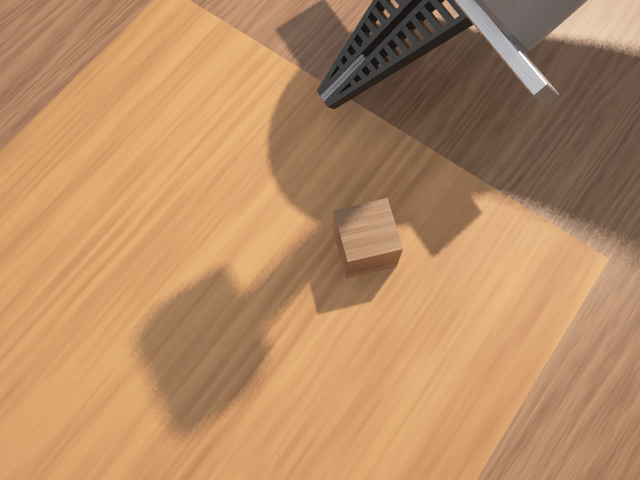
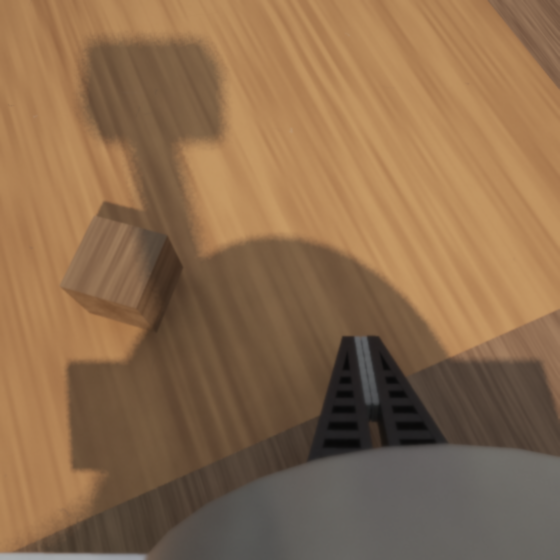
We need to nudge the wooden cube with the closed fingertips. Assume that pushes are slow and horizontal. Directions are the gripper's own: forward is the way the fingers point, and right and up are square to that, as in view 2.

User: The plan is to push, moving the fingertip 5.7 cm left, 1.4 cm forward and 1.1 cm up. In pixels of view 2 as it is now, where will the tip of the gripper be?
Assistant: (153, 285)

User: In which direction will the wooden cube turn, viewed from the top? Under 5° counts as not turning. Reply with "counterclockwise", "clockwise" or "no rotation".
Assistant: no rotation
